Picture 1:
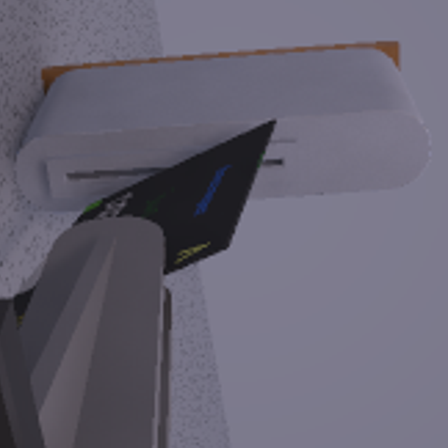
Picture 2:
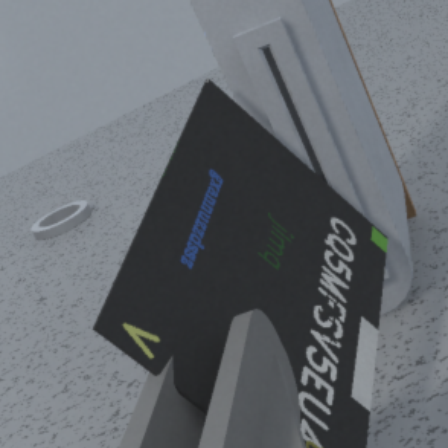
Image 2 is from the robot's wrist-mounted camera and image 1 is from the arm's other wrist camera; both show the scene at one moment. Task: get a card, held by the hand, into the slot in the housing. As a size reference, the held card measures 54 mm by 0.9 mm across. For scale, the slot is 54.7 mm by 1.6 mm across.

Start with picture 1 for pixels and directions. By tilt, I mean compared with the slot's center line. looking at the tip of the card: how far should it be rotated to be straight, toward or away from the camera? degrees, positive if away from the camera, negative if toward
-6.2°
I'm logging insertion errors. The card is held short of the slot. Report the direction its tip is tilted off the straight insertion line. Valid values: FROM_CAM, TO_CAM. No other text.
FROM_CAM
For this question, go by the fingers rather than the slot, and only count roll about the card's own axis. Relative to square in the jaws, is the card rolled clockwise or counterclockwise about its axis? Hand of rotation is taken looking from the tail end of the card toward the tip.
counterclockwise
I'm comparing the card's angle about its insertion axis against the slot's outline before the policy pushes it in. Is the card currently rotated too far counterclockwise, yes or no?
Yes.
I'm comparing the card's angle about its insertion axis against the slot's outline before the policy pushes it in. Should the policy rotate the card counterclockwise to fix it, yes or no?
No.
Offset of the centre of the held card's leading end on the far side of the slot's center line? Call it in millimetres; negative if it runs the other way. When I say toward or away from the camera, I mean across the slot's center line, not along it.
-2.9
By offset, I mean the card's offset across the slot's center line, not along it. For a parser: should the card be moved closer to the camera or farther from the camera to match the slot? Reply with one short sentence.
It should be moved farther from the camera.
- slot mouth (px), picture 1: [172, 170]
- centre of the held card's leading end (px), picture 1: [179, 164]
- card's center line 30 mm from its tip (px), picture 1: [155, 202]
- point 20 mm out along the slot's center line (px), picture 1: [168, 205]
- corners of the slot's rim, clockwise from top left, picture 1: [68, 175], [277, 160], [278, 166], [69, 181]
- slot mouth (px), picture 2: [314, 163]
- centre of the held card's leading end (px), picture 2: [300, 161]
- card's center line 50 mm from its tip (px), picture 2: [266, 295]
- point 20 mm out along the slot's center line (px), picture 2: [311, 195]
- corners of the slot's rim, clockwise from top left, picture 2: [263, 53], [270, 50], [362, 264], [355, 267]
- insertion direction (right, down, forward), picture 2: [0.00, -0.41, 0.91]
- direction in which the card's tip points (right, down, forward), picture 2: [0.08, -0.55, 0.83]
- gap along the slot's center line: 1.9 mm
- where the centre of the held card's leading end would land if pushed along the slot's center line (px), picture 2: [300, 158]
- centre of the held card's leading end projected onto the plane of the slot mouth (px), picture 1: [180, 161]
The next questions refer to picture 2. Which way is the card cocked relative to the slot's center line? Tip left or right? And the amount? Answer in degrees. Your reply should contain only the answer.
right, 3.2°
